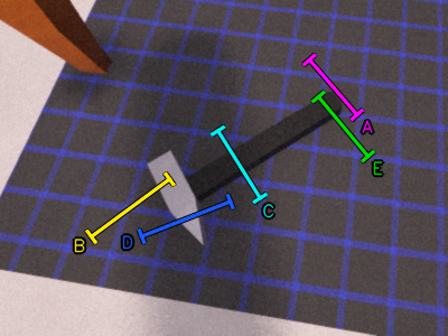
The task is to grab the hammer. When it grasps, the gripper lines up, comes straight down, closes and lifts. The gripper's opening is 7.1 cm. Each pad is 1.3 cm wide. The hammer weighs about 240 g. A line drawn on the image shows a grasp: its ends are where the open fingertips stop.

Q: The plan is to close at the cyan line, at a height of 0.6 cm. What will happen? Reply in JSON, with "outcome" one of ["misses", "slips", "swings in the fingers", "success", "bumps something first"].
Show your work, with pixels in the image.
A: Open fingertips: (217, 130) and (260, 198)
Way in: clear.
The fingers overlap it by 0.9 cm from their tips.
Width at the pads: 1.8 cm
Once gripped, the pads press on it head-on.
Weight: about 240 g
Center of mass: (189, 187), 4.4 cm horizontally from the middle of where it's gripped
The pads can hold that.
Answer: {"outcome": "success"}
